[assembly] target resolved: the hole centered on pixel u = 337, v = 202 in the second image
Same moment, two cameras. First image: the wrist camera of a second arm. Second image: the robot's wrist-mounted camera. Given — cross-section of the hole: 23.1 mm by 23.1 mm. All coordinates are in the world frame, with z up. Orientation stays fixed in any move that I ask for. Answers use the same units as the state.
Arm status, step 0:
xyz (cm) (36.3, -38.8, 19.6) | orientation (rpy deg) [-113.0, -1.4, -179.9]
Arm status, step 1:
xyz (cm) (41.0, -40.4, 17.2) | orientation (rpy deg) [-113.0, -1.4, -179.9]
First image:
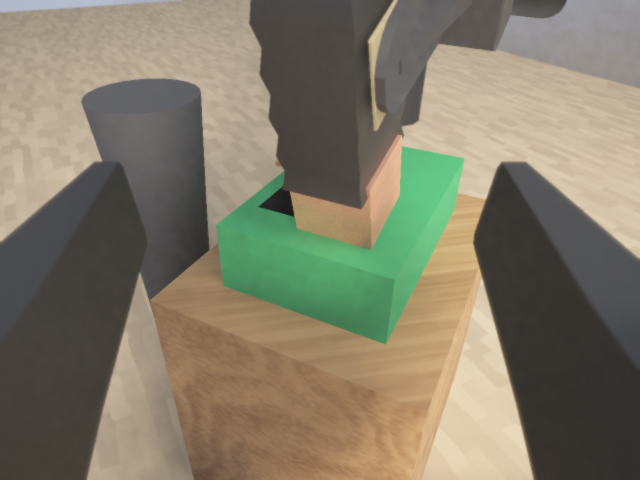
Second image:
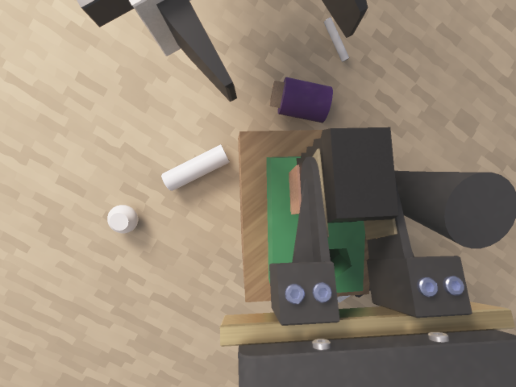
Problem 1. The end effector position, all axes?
(41.0, -40.4, 17.2)
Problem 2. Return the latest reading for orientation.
[-113.0, -1.4, -179.9]
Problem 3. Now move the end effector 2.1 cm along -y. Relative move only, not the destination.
(0.0, -2.1, 0.0)
